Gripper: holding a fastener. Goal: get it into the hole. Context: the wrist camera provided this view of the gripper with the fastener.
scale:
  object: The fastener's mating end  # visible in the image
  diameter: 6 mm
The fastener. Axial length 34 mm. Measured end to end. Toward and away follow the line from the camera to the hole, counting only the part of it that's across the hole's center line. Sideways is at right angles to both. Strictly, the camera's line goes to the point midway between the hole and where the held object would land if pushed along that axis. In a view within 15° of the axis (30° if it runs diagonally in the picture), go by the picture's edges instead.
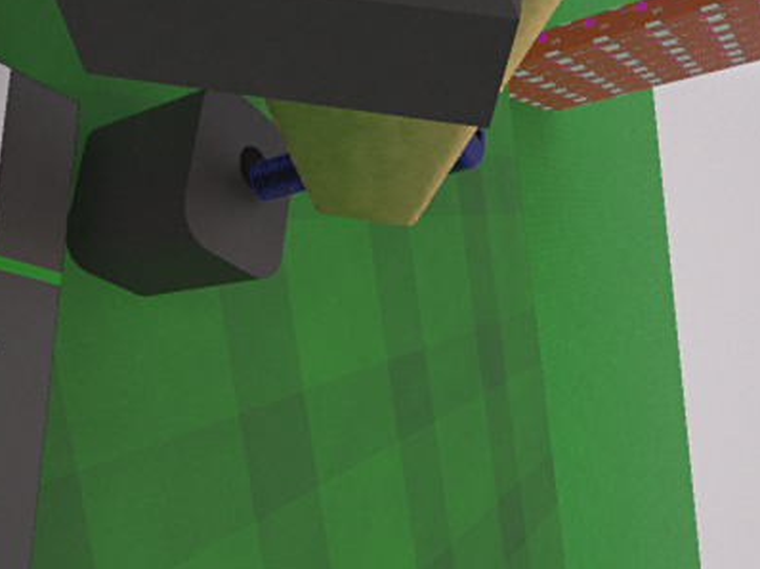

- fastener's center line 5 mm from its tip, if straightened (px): (287, 175)
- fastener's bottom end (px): (261, 181)
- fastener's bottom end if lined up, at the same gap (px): (255, 167)
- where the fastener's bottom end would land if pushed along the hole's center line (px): (259, 182)
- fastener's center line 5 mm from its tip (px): (287, 174)

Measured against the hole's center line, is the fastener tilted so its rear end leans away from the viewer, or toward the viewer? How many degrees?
away, 2°

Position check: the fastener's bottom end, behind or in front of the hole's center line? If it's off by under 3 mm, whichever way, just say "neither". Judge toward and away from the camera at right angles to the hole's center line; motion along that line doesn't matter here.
neither
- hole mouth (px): (254, 168)
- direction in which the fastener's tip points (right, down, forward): [-0.84, 0.10, 0.54]
